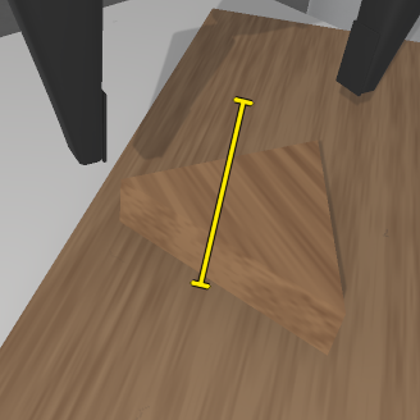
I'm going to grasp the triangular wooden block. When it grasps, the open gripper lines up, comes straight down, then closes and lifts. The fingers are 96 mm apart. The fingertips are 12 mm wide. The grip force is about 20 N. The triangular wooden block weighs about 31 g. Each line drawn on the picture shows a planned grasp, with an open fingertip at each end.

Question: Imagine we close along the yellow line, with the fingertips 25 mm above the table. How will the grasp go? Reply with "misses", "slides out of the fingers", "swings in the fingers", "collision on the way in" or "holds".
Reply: misses
